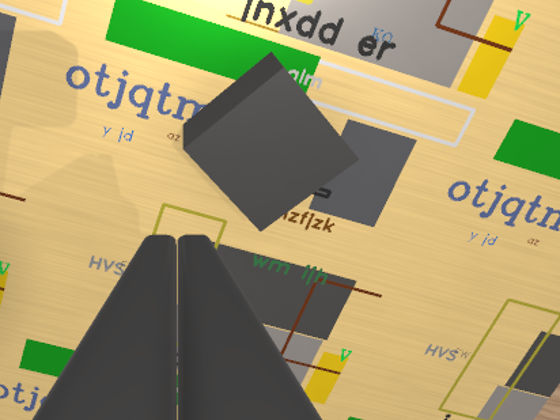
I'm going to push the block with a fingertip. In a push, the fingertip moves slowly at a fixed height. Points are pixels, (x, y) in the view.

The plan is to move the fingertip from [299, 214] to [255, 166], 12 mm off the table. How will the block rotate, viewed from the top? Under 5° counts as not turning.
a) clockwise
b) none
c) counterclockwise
a
